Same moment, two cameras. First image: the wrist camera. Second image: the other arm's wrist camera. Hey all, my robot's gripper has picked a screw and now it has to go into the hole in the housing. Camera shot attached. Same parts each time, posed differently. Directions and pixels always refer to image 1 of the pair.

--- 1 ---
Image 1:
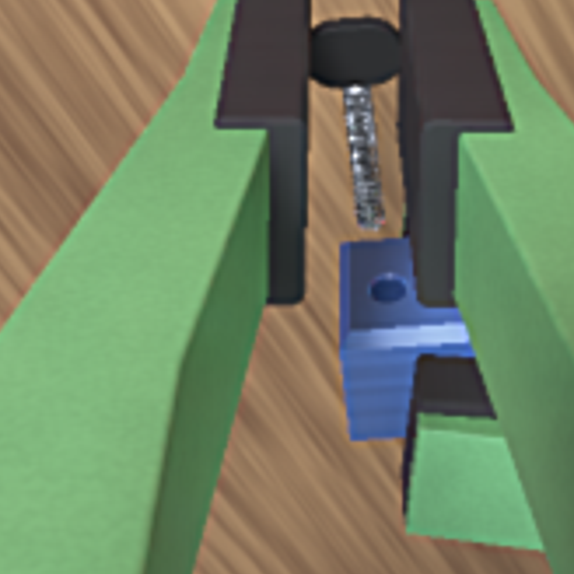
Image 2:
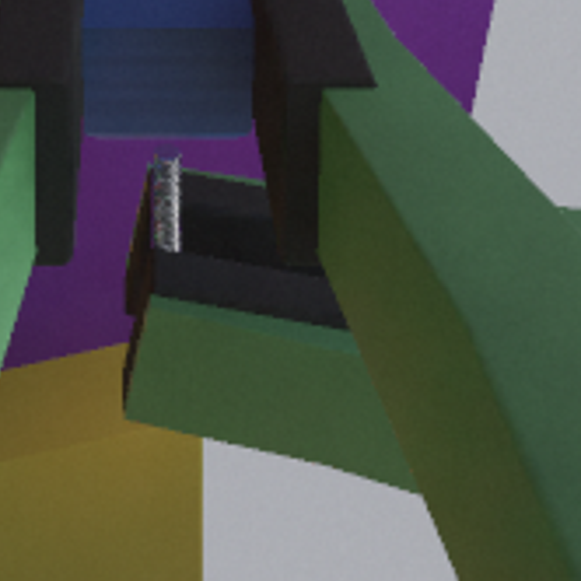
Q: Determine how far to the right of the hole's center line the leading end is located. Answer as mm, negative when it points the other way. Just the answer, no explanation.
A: -1.4
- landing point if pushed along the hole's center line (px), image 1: [377, 284]

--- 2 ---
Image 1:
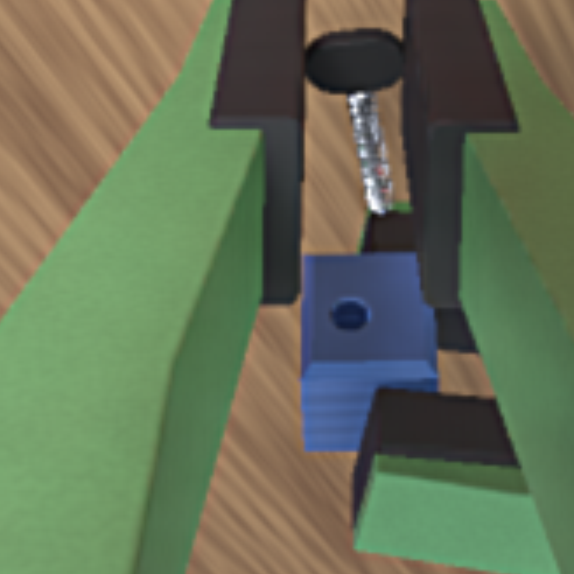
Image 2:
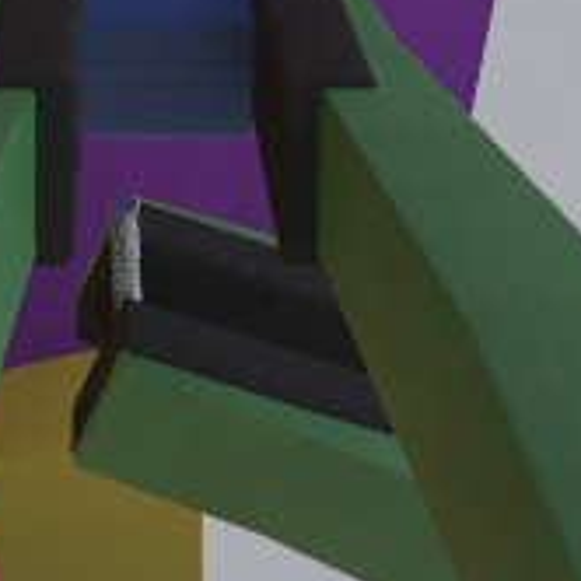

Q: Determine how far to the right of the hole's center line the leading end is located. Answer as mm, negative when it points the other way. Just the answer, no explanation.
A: 4.6
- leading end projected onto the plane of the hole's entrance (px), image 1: [381, 273]

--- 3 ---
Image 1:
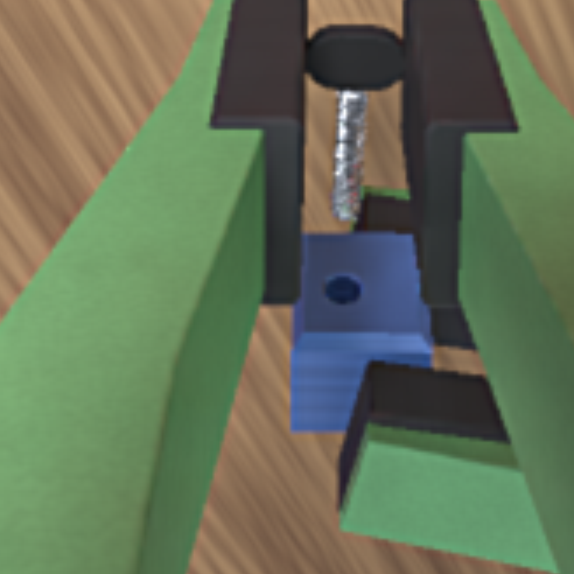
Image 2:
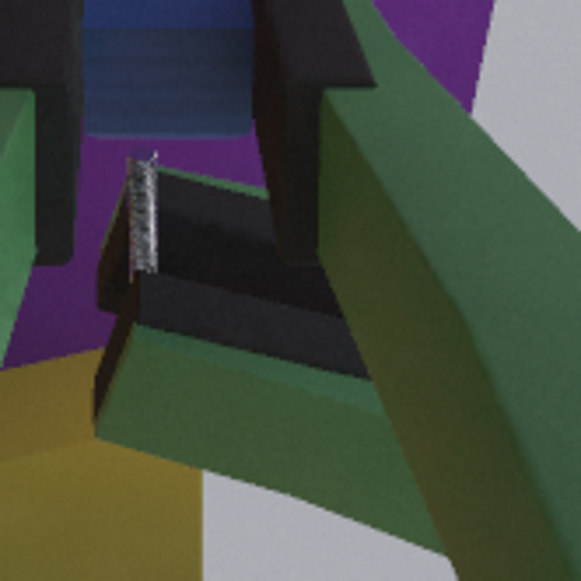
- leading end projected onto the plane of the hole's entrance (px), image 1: [343, 263]
